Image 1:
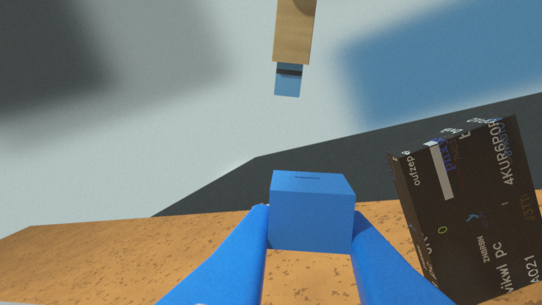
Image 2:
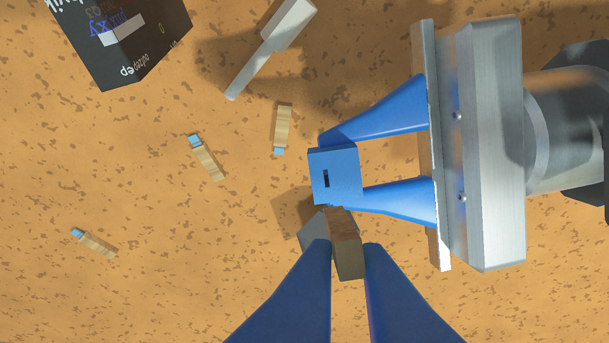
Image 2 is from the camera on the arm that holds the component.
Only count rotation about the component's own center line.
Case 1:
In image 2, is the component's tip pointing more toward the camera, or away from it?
Away

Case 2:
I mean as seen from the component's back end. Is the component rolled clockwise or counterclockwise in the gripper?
Counterclockwise

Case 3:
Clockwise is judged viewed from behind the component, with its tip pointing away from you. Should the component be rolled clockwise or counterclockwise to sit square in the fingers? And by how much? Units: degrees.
Clockwise, 12°

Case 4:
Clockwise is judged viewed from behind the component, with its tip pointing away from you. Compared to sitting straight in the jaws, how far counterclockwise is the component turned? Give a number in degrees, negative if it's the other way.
12
